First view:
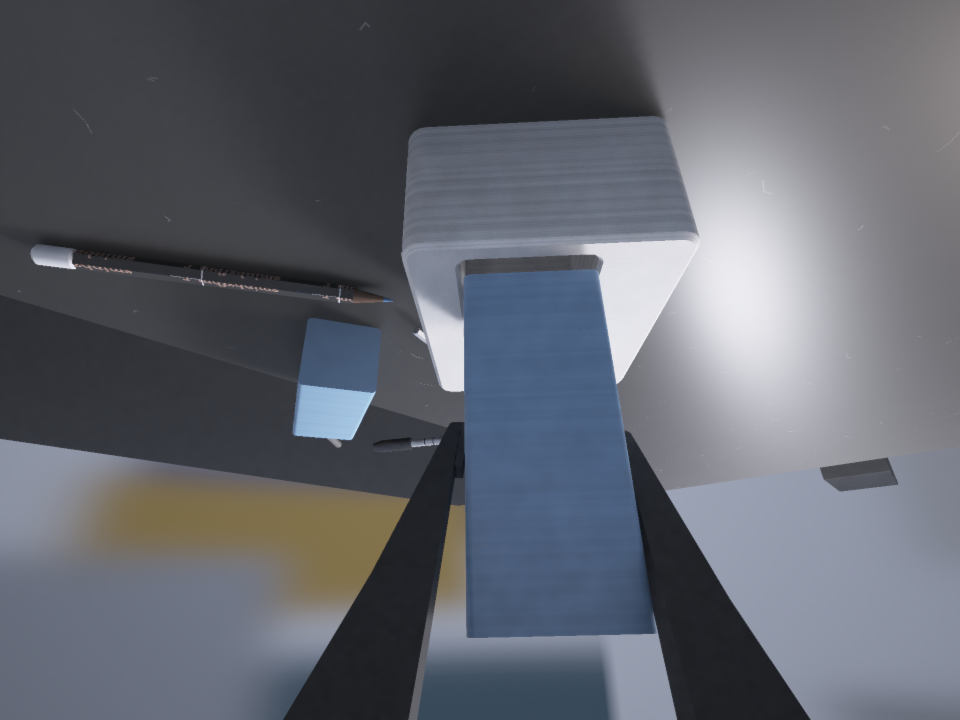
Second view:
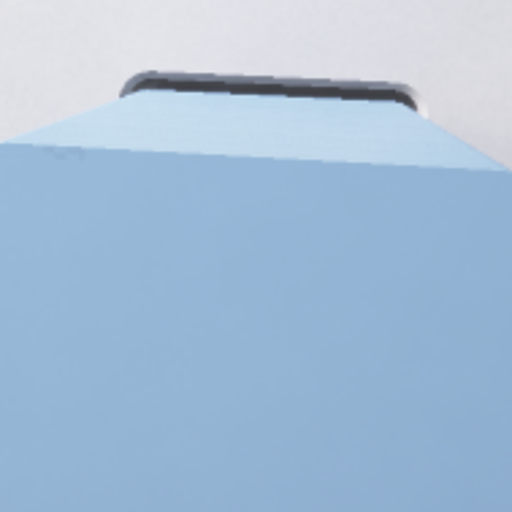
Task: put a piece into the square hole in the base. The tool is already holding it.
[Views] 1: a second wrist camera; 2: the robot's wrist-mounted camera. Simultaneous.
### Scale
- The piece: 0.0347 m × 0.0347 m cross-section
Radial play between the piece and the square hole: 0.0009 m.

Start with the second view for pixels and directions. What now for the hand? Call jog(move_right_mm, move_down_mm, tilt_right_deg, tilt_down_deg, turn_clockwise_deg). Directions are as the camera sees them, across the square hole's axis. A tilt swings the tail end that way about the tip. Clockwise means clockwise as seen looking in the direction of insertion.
jog(0.2, -0.4, 0, 0, 0)

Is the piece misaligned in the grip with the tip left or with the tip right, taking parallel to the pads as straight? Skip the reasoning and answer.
right
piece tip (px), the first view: [527, 308]
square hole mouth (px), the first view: [526, 299]
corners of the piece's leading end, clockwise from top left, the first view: [462, 274], [600, 269], [579, 335], [470, 339]
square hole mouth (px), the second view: [265, 229]
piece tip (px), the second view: [262, 236]
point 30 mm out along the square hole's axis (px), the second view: [259, 273]
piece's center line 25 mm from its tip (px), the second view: [257, 273]
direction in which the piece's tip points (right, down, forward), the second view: [0.15, -0.02, 0.99]
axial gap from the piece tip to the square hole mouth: 4 mm
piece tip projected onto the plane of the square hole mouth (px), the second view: [263, 232]
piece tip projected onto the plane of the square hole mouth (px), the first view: [526, 298]
